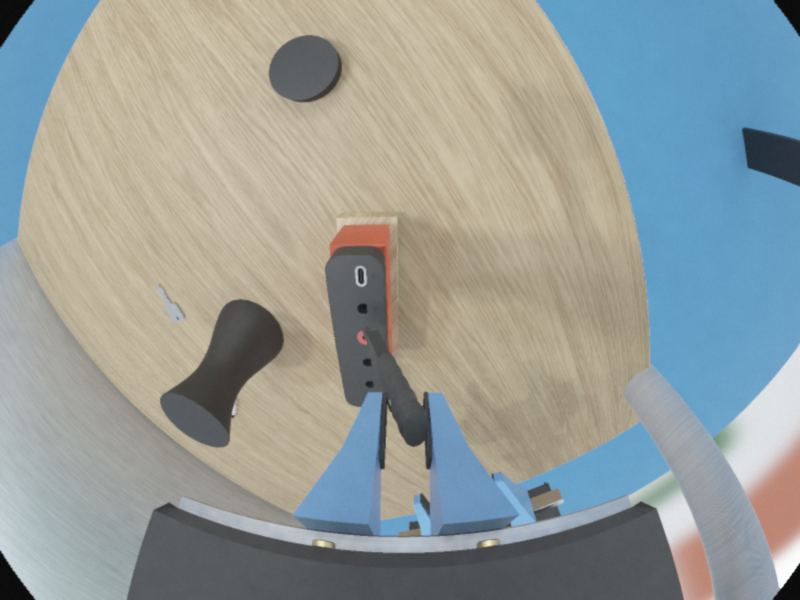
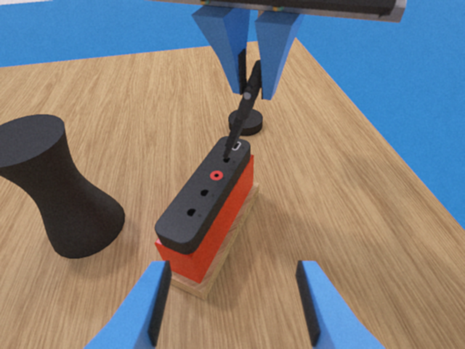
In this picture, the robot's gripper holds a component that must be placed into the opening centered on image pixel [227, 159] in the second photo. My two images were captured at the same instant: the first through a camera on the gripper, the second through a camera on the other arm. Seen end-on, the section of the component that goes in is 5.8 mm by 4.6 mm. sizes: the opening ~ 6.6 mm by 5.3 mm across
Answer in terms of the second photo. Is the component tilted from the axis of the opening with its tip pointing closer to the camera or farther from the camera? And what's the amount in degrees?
closer, 1 degree

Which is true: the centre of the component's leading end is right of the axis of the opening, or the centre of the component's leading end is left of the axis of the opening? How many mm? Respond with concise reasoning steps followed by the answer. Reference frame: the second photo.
Tip at x=226, y=156, opening at x=227, y=159
Gap along the axis ≈ 10.7 mm
Pushed straight in, it lands at x=226, y=166
Its miss has a component of 0.5 px left
Scale that way ≈ 1.25 px/mm
Offset = 0.5 / 1.25 = 0.4 mm
=> left, 0.4 mm

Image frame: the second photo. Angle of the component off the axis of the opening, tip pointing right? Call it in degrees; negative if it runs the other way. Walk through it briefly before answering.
Tip at x=226, y=156
50 mm back along its center line: x=248, y=98
If it were straight, that would be at x=221, y=97
The difference has a component of 27.3 px right
At about 1.59 px/mm, that's 27.3 / 1.59 = 17.2 mm
Its back end leans asin(17.2 / 50) = 20° that way, so its tip points left
=> -20

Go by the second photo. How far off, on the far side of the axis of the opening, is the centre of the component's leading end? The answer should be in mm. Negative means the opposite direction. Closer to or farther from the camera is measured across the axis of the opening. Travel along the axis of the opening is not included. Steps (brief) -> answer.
The second photo: tip at x=226, y=156, opening at x=227, y=159
The first photo: tip at x=368, y=331, opening at x=363, y=308
Let g be the gap along the axis, d the offset away from the second photo's camera, and s the offset to the right in the second photo
s ≈ -0.4 mm
In the second photo it looks 2.7 mm out along the axis: 0.73 g + 0.69 d = 2.7
In the first photo it looks 10.4 mm out along the axis: 0.53 g - 0.62 d - 0.58 s = 10.4
Solving: g = 10.6 mm, d = -7.3 mm
=> -7.3
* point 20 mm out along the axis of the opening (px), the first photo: x=358, y=331
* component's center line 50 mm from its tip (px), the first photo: x=394, y=387
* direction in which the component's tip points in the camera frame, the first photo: [-0.29, -0.30, 0.91]
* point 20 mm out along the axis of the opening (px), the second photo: x=225, y=140
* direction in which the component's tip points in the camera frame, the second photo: [-0.30, 0.68, 0.66]
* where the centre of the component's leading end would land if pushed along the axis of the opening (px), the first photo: x=370, y=319
